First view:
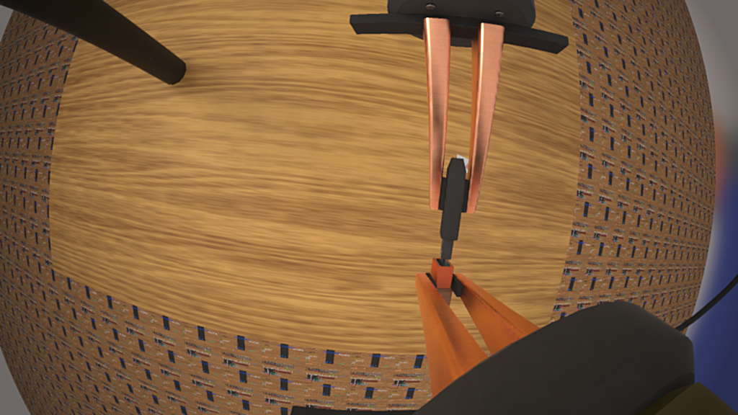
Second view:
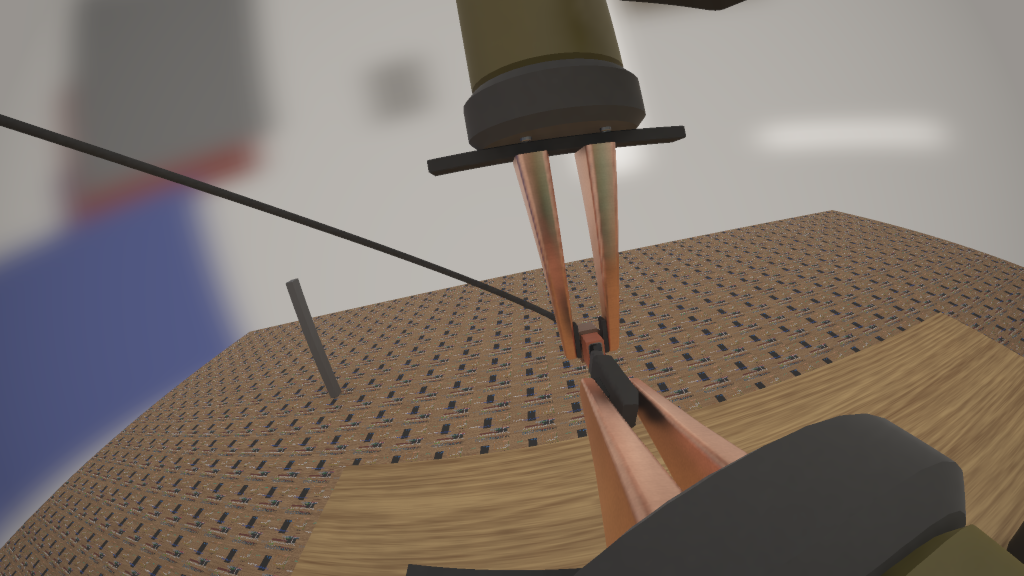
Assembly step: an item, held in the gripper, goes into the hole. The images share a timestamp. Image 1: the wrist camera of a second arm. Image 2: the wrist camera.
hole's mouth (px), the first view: (442, 262)
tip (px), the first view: (445, 256)
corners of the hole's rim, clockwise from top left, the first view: (435, 258), (445, 259), (451, 266), (440, 266)
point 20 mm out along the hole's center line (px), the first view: (448, 226)
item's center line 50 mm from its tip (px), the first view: (456, 162)
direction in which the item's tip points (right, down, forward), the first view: [-0.07, 0.98, 0.17]
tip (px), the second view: (595, 361)
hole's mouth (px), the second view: (596, 354)
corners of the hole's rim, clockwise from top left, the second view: (589, 344), (601, 342), (603, 364), (591, 366)
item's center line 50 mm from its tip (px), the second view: (627, 413)
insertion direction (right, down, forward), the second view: [-0.04, -0.17, 0.98]
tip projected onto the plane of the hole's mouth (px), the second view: (593, 359)
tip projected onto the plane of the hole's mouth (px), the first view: (444, 261)
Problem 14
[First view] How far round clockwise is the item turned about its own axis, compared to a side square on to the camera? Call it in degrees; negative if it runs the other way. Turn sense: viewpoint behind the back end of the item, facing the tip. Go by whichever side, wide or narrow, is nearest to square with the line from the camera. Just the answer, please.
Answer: -6.4
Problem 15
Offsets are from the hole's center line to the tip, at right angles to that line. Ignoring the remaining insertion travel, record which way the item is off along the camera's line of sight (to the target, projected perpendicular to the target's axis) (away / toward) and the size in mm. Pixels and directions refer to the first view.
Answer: Away, 2.4 mm
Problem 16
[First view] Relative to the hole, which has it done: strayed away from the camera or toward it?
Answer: away
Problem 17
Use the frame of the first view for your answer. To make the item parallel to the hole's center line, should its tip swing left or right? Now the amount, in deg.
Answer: right, 0.3 deg
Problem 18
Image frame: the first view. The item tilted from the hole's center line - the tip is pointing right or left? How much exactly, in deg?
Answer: left, 0.3 deg
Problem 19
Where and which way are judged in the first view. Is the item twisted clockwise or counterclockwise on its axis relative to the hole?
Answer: clockwise
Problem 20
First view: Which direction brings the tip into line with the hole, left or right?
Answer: left
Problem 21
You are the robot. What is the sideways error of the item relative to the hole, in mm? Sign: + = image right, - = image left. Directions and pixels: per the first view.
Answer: +0.8 mm
